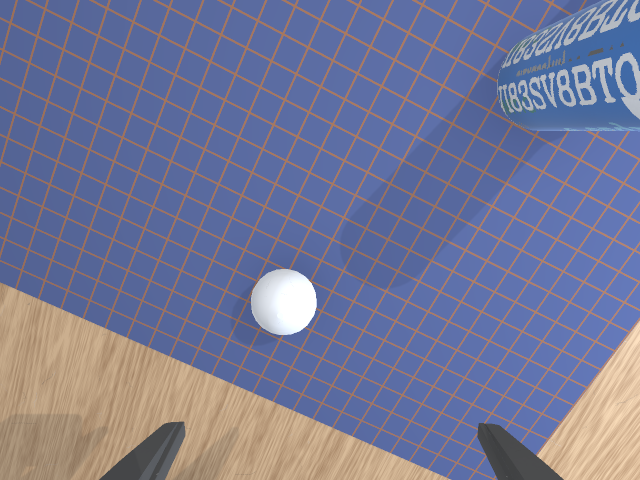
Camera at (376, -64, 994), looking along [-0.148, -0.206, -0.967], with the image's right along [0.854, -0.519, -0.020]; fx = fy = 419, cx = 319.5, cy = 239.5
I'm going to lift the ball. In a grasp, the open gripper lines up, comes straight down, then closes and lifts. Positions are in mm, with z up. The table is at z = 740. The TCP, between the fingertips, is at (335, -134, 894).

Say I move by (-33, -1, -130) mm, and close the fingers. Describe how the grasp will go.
It's held firmly, and lifts cleanly.

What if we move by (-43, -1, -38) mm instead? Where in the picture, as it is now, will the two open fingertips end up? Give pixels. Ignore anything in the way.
(128, 410) and (340, 411)

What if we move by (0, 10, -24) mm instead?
(192, 355) and (440, 355)

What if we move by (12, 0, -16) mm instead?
(232, 377) and (494, 377)

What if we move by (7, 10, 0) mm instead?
(183, 389) and (483, 390)

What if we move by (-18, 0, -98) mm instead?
(219, 312) and (379, 312)

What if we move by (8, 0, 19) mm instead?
(187, 467) and (538, 469)
